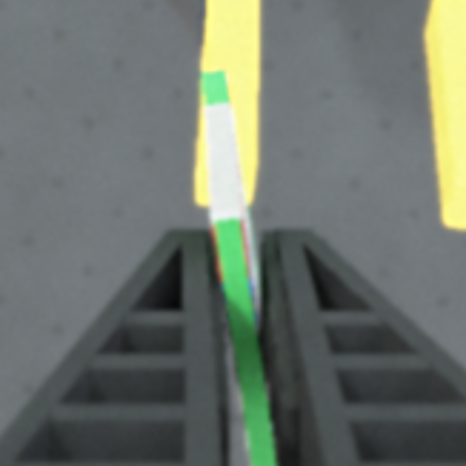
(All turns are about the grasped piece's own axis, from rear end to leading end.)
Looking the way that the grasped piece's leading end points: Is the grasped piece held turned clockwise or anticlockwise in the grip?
anticlockwise
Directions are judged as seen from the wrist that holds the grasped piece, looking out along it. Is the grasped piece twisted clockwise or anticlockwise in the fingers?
anticlockwise
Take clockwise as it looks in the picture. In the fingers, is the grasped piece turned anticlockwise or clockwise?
anticlockwise
